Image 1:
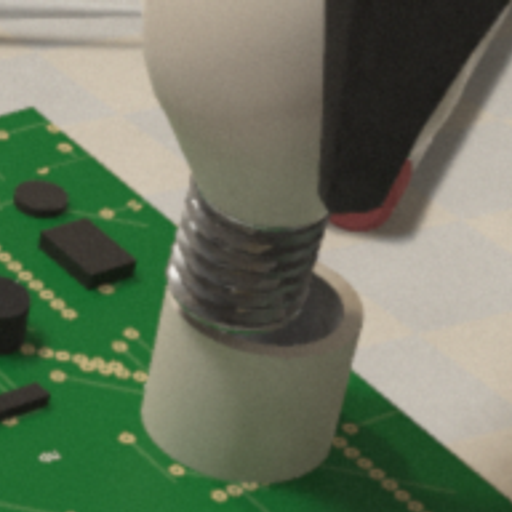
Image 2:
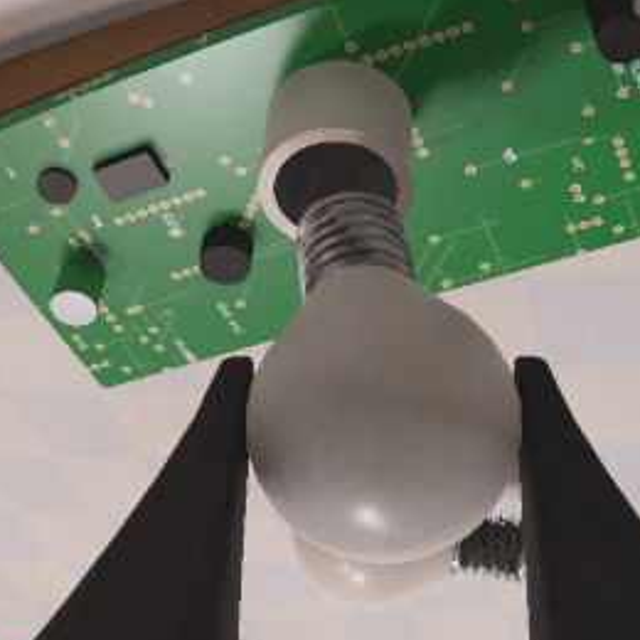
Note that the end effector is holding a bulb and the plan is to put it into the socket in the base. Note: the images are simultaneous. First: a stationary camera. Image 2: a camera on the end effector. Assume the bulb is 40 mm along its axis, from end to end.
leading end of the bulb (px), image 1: [234, 288]
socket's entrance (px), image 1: [265, 299]
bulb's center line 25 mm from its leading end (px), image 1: [302, 45]
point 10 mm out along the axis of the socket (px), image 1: [289, 197]
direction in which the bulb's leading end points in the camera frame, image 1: [-0.11, 0.62, 0.78]
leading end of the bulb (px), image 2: [349, 230]
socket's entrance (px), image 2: [335, 191]
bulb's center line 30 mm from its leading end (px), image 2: [388, 450]
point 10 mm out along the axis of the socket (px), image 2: [332, 253]
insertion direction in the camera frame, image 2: [0.00, -0.74, 0.67]
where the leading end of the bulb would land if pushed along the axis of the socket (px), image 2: [349, 217]
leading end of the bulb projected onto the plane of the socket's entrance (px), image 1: [229, 311]

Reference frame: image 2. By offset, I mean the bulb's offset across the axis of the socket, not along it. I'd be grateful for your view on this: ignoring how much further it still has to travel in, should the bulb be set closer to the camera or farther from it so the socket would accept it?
closer

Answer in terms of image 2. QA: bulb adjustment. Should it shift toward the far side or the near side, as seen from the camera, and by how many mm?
Near side, 4 mm

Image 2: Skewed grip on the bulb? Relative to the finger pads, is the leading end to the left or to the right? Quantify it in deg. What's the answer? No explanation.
left, 7.9 degrees

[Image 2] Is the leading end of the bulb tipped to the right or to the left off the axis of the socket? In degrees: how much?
left, 7.9 degrees

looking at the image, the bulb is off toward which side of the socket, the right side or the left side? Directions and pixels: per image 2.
the right side

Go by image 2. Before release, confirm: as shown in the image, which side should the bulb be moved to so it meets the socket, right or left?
Left

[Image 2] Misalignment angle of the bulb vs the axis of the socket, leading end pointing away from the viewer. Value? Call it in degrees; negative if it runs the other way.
-0.7

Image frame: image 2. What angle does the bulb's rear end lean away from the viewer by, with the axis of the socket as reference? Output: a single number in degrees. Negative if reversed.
+0.7

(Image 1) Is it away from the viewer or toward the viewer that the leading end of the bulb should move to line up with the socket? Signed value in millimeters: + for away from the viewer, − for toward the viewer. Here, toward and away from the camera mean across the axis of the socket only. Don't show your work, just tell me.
+3

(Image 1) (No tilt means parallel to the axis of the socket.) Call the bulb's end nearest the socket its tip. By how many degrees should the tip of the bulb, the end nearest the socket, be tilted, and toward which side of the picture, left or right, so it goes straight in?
2.3° to the right

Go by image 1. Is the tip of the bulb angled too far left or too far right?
Too far left

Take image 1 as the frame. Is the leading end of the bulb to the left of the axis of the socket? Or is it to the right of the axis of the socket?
left

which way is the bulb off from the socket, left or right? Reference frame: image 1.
left
